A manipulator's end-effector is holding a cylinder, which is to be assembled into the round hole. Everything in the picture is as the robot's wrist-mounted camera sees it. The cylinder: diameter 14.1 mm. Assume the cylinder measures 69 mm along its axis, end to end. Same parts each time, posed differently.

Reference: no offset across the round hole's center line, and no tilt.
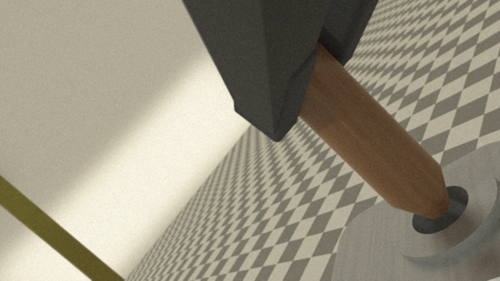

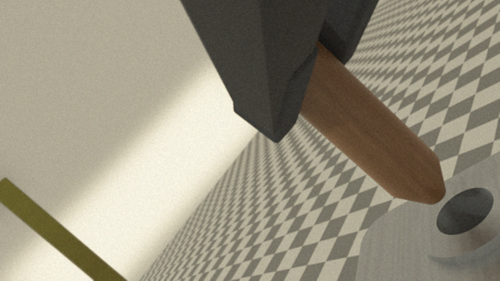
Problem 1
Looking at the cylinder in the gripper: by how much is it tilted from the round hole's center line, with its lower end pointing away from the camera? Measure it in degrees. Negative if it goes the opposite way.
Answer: +8

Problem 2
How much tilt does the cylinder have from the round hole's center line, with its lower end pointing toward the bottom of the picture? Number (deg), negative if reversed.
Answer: -1

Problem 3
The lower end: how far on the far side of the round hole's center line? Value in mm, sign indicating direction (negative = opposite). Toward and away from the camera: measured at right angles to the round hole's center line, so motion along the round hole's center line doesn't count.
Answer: +3
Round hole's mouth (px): [463, 210]
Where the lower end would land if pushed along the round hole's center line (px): [450, 210]
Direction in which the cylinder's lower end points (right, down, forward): [0.75, 0.62, 0.23]
